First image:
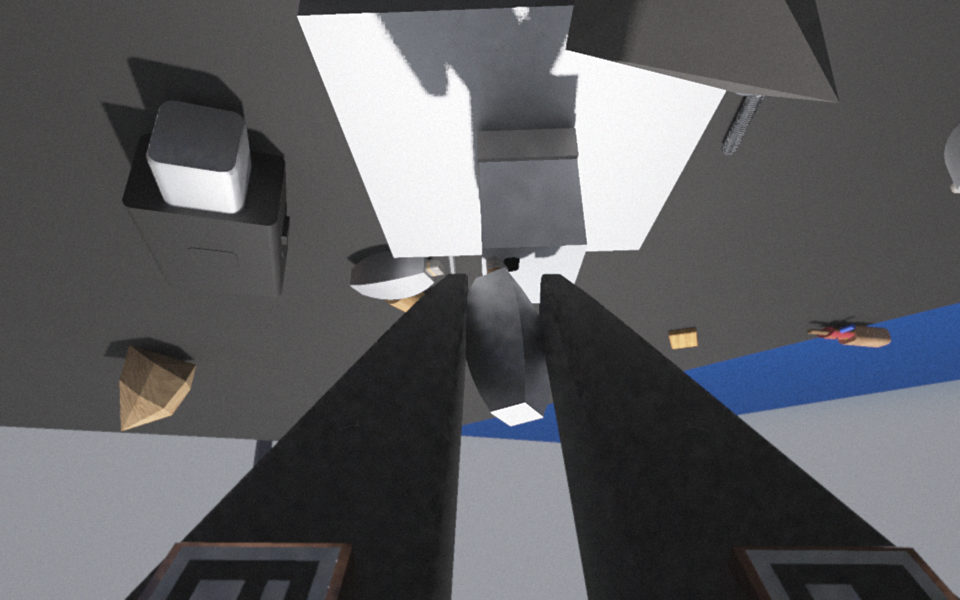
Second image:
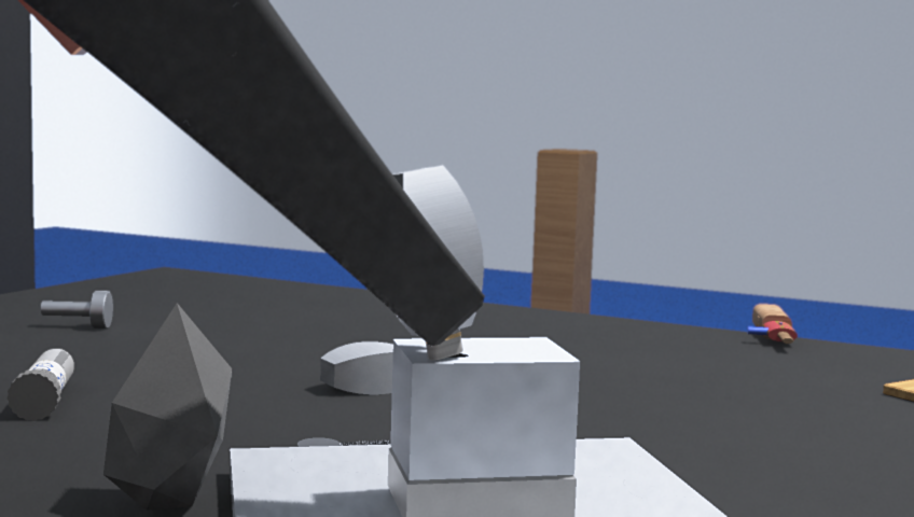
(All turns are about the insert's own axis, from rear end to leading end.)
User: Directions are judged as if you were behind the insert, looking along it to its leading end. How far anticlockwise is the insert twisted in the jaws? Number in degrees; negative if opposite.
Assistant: +27
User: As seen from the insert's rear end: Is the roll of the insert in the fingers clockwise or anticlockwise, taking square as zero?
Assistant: anticlockwise
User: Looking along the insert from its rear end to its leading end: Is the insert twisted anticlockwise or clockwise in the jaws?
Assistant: anticlockwise
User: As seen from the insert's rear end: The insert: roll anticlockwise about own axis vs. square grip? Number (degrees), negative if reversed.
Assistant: +27
